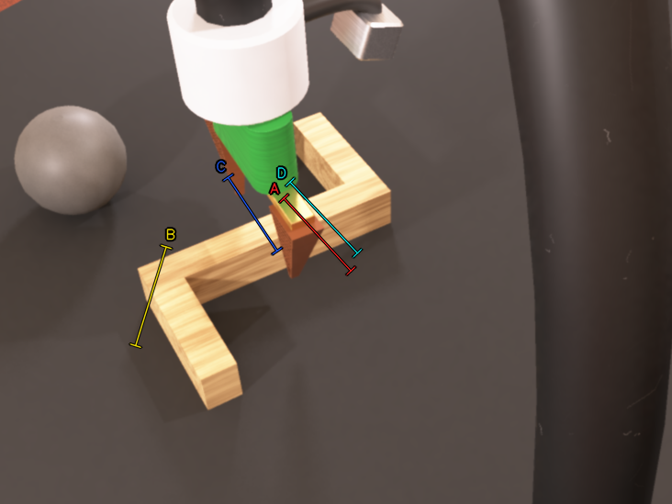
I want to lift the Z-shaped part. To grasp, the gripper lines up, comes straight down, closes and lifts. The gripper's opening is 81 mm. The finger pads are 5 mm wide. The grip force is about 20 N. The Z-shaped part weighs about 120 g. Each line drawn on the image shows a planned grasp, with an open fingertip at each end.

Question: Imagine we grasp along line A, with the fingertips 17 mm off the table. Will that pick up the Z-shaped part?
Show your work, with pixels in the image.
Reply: Open fingertips: [283, 198] and [350, 270]
Way in: clear.
The fingers overlap it by 12 mm from their tips.
Width at the pads: 22 mm
Once gripped, the pads press on it about 5° from head-on.
Weight: about 120 g
Center of mass: [270, 244], 28 mm horizontally from the middle of where it's gripped
The pads can hold that.
Answer: Yes.
